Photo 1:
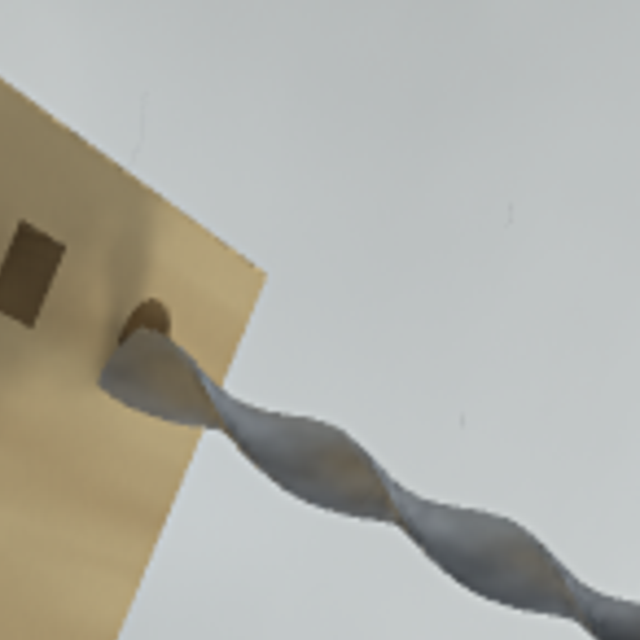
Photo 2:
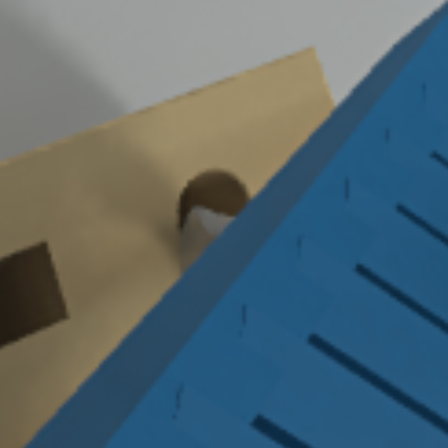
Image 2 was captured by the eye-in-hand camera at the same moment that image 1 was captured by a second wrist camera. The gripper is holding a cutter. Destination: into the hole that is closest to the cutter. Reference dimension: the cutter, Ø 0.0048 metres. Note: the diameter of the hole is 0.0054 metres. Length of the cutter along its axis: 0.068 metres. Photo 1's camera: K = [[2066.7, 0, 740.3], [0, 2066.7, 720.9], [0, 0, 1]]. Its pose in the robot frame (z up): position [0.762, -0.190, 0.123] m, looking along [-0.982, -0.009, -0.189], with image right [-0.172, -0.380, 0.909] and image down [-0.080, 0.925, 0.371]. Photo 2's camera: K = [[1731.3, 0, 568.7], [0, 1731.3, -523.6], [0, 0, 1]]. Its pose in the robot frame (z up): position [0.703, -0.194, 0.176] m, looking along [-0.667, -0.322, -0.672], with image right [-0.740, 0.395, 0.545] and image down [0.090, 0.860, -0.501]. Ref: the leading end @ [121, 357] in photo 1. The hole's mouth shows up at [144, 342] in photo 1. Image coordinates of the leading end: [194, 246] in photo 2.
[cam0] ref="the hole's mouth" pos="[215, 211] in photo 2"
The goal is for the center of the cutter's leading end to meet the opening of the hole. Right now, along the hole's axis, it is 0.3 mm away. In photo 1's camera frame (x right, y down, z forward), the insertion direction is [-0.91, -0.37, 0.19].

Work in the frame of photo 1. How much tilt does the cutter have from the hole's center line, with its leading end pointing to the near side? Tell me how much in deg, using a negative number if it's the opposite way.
4
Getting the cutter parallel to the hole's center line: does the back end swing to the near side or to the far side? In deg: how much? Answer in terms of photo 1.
near side, 4°
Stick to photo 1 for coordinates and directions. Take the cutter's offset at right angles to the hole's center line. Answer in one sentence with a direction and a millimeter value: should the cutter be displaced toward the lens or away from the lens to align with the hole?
It should be displaced 2.5 mm away from the lens.
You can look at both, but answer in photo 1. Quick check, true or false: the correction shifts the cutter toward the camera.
False
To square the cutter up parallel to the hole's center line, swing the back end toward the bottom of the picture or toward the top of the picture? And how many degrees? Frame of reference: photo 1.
up, 6°
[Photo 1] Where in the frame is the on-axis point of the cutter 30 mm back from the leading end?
[555, 590]
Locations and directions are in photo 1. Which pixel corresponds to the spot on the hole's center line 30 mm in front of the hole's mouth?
[584, 515]
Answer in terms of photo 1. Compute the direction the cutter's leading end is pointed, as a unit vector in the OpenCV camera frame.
[-0.88, -0.47, 0.11]
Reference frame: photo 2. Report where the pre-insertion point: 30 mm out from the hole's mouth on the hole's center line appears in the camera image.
[429, 97]
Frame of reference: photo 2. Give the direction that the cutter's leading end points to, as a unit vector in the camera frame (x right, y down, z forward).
[-0.64, 0.41, 0.65]
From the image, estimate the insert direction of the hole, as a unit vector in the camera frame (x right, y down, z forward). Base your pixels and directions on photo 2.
[-0.54, 0.50, 0.67]
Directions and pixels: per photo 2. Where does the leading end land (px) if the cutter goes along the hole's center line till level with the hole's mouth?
[192, 247]
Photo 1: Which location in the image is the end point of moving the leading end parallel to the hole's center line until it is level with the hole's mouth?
[116, 355]
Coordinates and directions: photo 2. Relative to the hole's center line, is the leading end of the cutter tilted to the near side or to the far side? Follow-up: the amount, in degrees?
near side, 4°
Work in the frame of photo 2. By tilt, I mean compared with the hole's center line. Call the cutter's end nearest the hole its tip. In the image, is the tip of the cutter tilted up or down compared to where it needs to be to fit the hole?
up
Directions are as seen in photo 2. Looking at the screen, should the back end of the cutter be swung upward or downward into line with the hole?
upward
